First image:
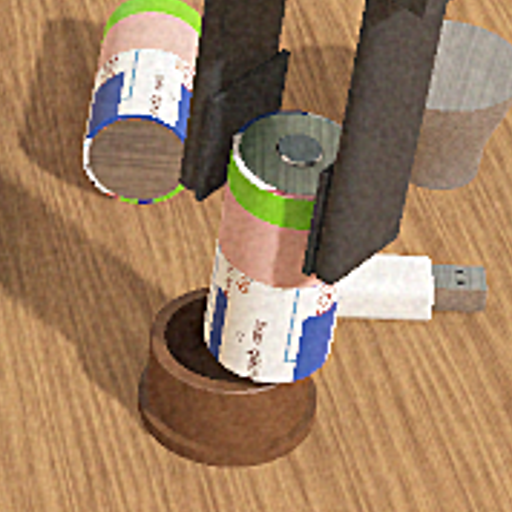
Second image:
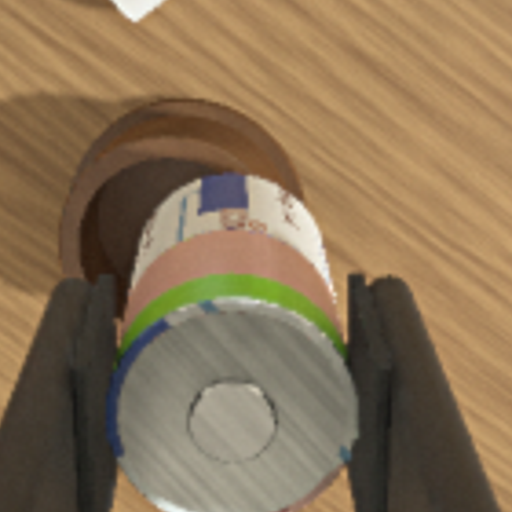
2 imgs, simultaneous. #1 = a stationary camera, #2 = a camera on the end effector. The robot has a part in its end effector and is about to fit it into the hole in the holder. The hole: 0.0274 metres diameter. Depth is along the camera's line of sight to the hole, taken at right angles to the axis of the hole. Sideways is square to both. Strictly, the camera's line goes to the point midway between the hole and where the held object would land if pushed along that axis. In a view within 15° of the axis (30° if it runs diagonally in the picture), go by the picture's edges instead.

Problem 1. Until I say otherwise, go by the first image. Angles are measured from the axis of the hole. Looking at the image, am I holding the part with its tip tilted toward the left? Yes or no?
Yes

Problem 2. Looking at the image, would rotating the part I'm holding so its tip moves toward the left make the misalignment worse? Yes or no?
Yes

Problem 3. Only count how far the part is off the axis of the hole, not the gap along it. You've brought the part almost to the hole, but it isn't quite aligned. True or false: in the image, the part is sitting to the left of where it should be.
False

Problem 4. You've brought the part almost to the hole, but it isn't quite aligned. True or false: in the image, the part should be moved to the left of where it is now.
True

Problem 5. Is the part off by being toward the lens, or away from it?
Toward the lens, 5.8 mm.

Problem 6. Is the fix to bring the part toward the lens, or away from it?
Away from the lens, 5.8 mm.

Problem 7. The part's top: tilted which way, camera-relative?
Toward the camera.
